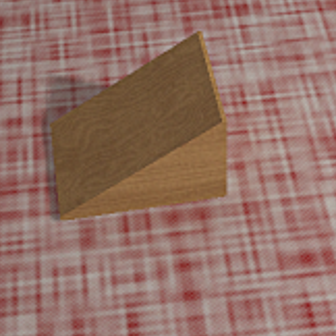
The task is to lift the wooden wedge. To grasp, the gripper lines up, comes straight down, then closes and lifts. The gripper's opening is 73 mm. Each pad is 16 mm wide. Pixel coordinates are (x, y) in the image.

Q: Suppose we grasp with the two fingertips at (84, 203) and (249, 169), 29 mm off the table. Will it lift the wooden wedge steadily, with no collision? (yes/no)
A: no
